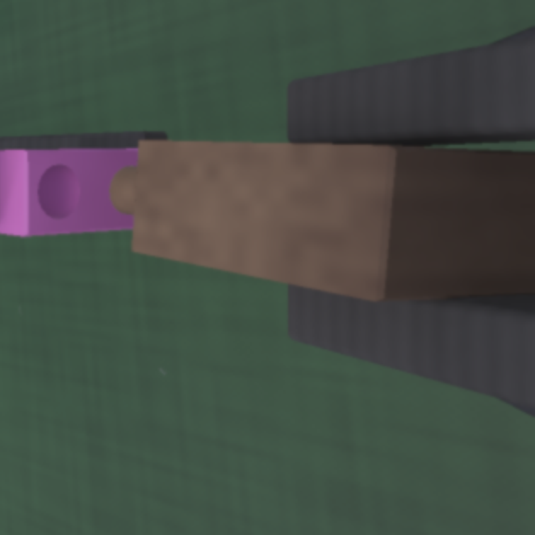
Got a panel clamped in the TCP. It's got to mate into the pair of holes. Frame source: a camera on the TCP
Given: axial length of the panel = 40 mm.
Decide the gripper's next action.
Swing the panel's tail end 3 deg toward the top of the picture and 6 deg away from the viewer, pivoting on its leading end. Roll it 2 deg anticlockwise, as seen from its tail end. Shift the panel 7.8 mm toward the viewer. Then push it straight in.
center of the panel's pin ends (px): (187, 190)
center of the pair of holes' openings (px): (114, 189)
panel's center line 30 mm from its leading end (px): (417, 213)
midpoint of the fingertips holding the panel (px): (348, 210)
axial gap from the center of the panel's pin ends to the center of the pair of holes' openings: 6.5 mm
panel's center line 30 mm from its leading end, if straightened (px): (434, 200)
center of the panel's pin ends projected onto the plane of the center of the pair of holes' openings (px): (149, 189)
